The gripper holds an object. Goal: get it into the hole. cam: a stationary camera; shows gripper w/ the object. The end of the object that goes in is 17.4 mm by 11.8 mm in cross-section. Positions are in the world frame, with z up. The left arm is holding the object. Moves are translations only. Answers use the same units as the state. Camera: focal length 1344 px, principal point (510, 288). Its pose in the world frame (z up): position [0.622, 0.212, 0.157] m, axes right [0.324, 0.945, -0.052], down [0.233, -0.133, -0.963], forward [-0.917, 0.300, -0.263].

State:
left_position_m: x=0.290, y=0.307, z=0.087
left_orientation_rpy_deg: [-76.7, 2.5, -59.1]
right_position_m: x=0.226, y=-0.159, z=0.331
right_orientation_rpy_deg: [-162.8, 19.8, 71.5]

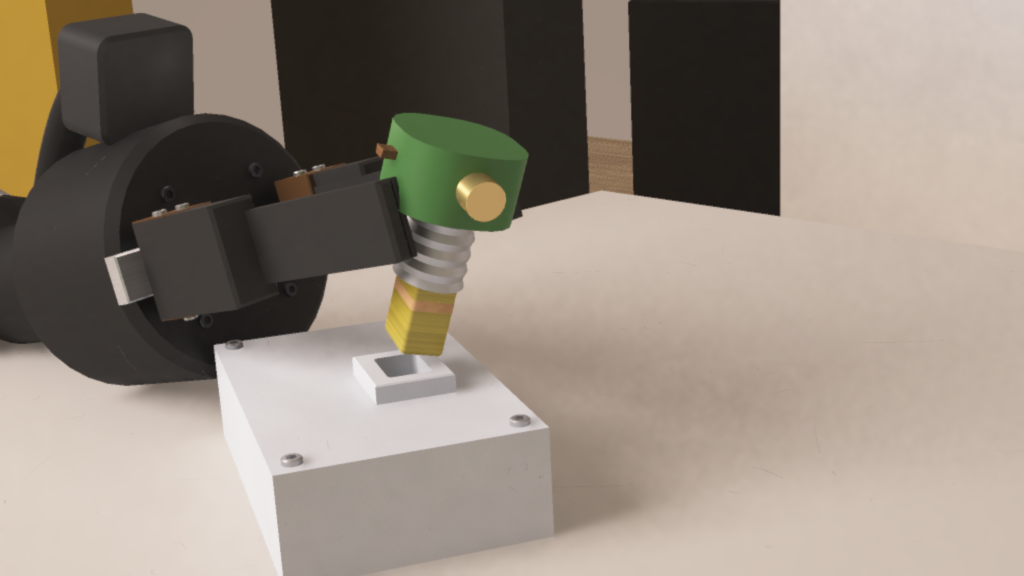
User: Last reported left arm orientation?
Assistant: [-76.7, 2.5, -59.1]
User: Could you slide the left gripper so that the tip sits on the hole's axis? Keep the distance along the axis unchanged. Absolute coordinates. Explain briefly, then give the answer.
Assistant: Now at x=0.290, y=0.307, z=0.087
Move by x=0.003, y=-0.004, z=0.000
x: 0.290 + 0.003 = 0.293
y: 0.307 - 0.004 = 0.303
z: 0.087 + 0.000 = 0.087
=> x=0.293, y=0.303, z=0.087
